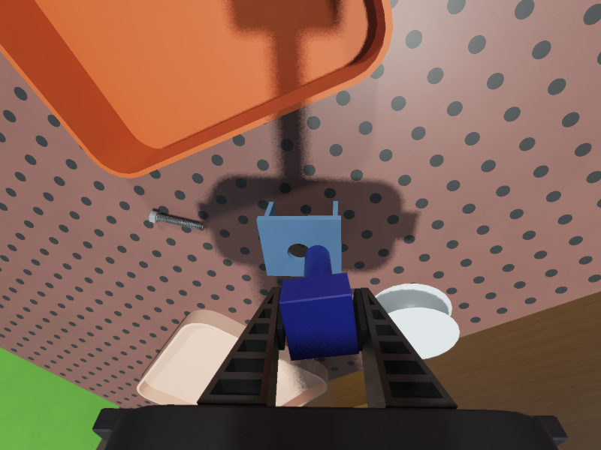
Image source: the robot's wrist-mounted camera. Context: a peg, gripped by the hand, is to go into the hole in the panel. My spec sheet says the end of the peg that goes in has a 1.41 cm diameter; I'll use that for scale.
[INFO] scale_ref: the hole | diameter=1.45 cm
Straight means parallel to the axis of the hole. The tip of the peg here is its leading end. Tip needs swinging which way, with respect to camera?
Toward the camera.
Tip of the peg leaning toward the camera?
No
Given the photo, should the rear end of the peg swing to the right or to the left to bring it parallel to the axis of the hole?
left
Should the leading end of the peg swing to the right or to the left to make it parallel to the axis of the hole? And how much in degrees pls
2° right
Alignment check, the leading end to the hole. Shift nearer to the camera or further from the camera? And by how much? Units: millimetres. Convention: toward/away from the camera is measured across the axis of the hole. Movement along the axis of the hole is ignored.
9.2 mm further
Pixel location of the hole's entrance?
[299, 252]
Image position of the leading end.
[317, 256]
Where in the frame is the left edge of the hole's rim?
[287, 251]
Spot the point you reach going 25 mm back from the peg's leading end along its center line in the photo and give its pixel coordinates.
[318, 277]
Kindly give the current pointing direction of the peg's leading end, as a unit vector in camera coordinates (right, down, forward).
[0.04, -0.31, 0.95]
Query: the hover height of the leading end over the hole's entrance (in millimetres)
11.6
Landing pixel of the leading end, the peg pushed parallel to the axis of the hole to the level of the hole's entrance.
[318, 243]
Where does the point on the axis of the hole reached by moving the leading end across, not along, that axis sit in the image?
[296, 265]
